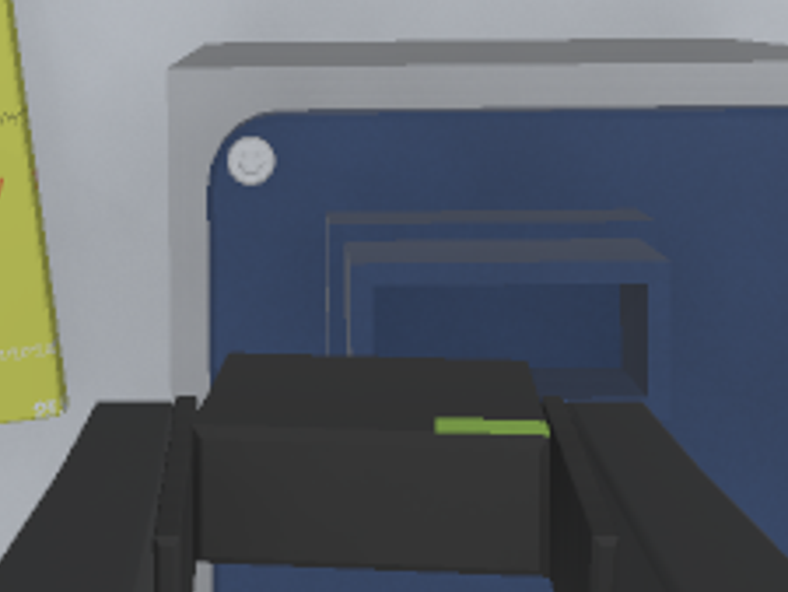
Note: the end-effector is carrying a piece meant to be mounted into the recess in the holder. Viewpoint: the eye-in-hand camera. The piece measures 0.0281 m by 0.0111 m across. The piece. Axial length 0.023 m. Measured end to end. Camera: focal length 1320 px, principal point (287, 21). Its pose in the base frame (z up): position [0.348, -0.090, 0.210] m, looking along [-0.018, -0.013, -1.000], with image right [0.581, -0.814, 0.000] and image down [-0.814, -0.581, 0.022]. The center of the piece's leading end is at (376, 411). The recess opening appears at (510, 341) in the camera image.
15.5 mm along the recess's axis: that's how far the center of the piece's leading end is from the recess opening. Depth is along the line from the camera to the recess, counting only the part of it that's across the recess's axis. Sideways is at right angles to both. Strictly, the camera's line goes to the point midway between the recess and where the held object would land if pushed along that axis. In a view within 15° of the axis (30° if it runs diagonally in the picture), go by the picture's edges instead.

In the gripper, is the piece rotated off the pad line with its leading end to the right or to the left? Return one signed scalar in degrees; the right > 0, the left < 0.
6

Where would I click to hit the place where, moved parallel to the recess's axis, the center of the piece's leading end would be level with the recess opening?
(366, 365)

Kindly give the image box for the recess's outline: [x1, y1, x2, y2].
[373, 283, 648, 400]

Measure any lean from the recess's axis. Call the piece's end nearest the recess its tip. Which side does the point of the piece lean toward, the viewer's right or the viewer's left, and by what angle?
The viewer's right, 5°

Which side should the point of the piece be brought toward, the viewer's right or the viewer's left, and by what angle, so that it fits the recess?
The viewer's left, 5°

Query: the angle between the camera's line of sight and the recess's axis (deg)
18°

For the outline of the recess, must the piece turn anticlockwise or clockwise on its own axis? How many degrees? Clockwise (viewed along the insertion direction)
anticlockwise, 1°

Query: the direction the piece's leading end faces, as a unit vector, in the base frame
[0.05, -0.08, -1.00]

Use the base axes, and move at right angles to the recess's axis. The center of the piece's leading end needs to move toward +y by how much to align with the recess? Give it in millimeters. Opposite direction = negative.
-11.1

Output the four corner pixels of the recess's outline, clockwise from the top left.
(373, 285), (647, 283), (648, 397), (374, 400)

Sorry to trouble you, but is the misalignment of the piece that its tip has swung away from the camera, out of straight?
Yes

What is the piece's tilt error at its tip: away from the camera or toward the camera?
The tip is off by 2° away from the camera.

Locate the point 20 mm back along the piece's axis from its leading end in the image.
(369, 490)
